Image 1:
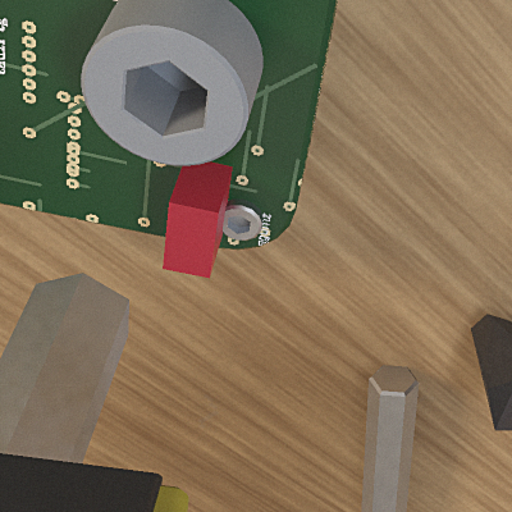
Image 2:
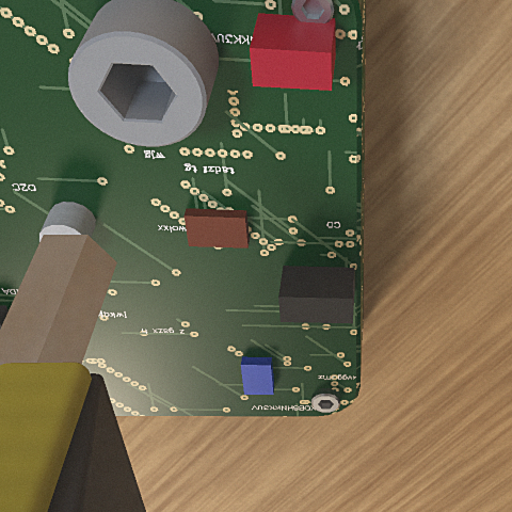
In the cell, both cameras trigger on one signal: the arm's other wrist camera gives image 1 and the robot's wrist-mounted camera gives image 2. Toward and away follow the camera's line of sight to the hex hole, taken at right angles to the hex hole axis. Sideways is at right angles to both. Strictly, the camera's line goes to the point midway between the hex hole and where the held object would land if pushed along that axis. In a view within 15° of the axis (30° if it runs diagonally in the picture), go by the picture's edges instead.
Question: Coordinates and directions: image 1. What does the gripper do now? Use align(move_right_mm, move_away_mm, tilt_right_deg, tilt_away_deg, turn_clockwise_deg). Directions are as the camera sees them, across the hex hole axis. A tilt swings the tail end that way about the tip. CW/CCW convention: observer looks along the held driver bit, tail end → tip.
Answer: align(-0.3, -0.5, 0, 0, 2)
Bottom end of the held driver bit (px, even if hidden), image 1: (84, 306)
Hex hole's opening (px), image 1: (165, 101)
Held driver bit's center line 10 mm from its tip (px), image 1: (43, 405)
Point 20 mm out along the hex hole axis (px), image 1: (109, 233)
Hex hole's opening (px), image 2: (137, 93)
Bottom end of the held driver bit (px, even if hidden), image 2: (75, 258)
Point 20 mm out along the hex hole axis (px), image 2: (92, 204)
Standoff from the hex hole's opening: 28 mm
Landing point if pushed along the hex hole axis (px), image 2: (142, 92)
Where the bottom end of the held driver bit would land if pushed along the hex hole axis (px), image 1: (166, 106)
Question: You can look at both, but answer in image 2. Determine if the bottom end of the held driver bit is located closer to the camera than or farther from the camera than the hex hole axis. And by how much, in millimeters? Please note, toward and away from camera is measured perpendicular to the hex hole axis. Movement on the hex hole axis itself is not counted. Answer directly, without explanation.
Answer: 0 mm
